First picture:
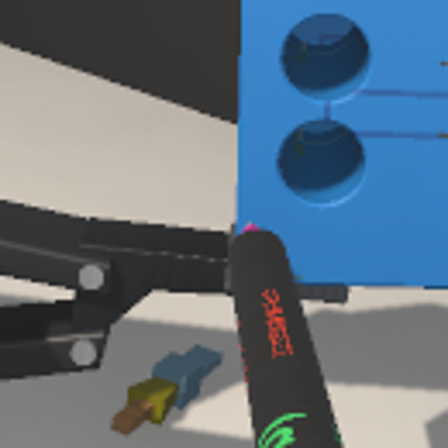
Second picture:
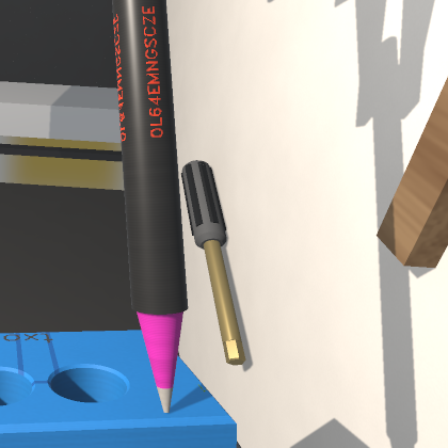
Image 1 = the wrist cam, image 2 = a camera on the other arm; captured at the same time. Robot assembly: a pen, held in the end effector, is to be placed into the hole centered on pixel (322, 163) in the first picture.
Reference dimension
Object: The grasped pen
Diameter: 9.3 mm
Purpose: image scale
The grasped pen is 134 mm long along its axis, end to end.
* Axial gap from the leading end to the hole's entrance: 0 mm
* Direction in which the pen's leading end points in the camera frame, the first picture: [-0.12, -0.20, 0.97]
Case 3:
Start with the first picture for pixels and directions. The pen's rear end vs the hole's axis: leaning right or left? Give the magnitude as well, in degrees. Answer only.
Right, 5 deg
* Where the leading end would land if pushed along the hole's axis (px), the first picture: x=250, y=224
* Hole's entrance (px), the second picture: x=88, y=381
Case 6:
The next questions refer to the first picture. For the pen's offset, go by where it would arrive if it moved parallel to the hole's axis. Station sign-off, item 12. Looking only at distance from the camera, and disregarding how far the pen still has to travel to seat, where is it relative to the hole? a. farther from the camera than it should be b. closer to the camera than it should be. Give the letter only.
a
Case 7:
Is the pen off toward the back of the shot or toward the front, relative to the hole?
Toward the back
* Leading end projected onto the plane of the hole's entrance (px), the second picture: x=166, y=412
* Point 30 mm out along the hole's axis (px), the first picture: x=327, y=225
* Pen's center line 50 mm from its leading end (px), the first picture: x=274, y=336
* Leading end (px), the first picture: x=249, y=225
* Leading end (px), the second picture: x=166, y=411
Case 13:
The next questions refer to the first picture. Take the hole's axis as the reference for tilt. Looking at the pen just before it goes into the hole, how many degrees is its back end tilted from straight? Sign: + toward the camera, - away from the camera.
+3°
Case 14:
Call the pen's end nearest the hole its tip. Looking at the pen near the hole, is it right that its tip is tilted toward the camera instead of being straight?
No
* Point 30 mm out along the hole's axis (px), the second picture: x=90, y=223
